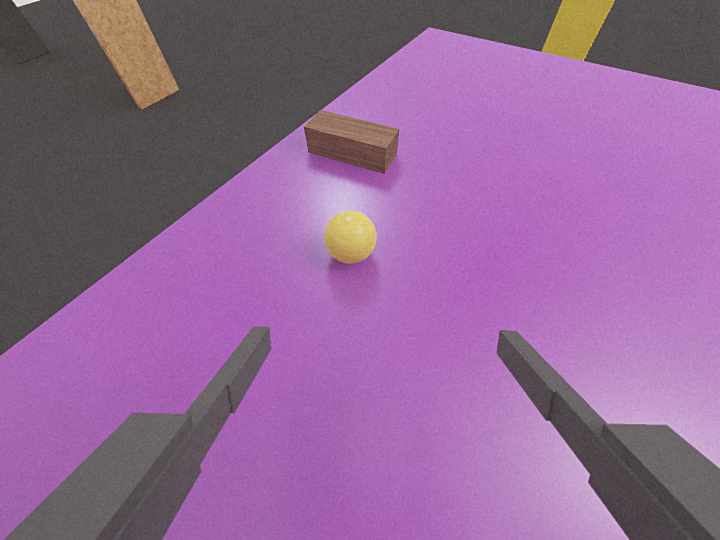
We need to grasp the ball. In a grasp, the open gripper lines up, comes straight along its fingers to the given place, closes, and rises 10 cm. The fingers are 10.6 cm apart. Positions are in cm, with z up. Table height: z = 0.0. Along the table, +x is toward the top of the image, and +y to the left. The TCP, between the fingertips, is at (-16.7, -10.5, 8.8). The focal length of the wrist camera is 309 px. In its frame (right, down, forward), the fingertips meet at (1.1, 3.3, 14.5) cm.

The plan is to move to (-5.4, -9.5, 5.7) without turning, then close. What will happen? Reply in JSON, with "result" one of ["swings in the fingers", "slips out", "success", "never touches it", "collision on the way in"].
{"result": "never touches it"}

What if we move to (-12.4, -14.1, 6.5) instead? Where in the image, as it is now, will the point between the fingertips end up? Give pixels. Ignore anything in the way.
(437, 285)

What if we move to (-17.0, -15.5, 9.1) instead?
(494, 343)
